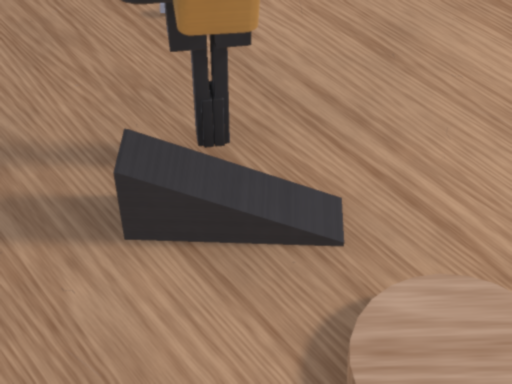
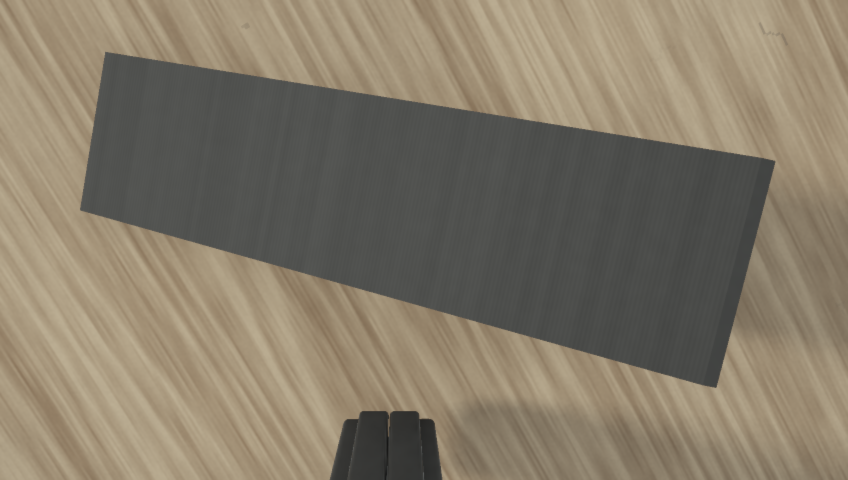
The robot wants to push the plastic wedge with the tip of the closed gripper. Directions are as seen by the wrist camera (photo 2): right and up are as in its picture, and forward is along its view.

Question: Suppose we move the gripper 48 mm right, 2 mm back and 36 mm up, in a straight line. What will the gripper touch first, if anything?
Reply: The plastic wedge

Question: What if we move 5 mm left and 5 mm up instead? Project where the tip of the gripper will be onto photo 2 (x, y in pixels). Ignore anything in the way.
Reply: [362, 427]
